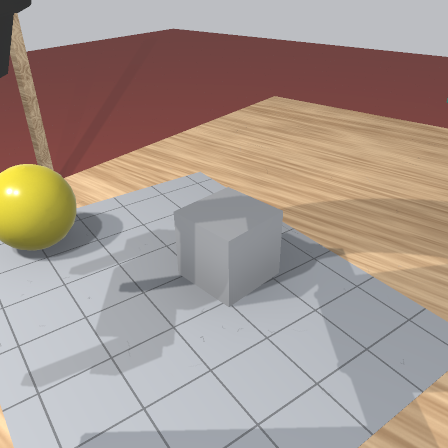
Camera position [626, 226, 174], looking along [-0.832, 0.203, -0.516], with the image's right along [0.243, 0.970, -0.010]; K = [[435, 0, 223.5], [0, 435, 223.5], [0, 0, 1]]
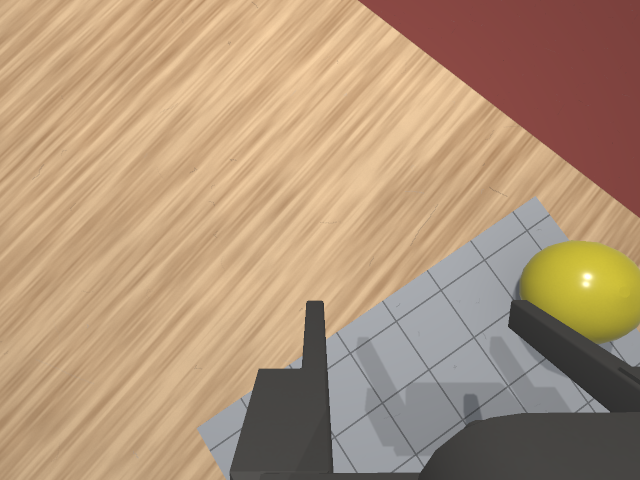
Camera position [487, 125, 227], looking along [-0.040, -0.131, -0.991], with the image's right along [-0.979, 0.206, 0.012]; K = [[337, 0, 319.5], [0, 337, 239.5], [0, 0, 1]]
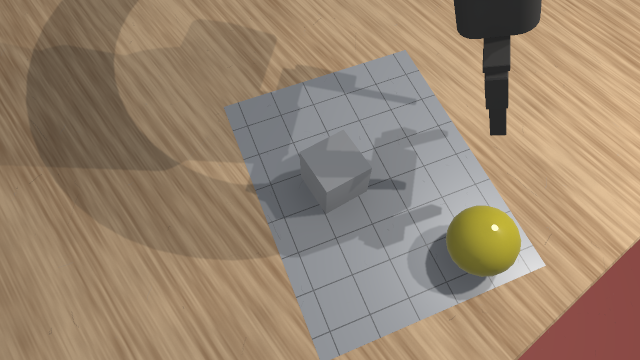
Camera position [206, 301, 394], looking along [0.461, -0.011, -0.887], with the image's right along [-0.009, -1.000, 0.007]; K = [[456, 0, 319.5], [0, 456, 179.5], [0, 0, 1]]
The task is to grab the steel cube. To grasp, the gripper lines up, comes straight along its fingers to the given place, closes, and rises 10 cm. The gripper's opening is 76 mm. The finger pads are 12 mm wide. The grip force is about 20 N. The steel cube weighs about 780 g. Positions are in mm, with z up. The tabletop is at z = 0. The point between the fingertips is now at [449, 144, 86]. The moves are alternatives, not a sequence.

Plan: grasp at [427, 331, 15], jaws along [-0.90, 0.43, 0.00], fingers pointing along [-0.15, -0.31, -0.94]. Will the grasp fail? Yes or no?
Yes

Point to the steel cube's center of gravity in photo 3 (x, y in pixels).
[334, 172]

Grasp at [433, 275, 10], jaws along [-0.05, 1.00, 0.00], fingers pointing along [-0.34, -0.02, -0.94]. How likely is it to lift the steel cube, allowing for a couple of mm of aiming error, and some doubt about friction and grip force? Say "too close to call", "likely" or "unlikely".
unlikely

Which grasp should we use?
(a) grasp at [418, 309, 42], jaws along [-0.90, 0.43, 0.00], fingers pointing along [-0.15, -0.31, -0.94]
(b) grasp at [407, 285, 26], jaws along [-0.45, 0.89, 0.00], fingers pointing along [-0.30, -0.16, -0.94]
(b)

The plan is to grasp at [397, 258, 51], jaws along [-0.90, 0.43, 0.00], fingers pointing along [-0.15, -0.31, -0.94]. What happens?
The fingers miss it, and close on air.

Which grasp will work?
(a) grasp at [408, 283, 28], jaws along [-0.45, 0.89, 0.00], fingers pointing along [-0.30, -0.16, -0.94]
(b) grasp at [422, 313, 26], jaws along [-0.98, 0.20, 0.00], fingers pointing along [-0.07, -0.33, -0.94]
(a)
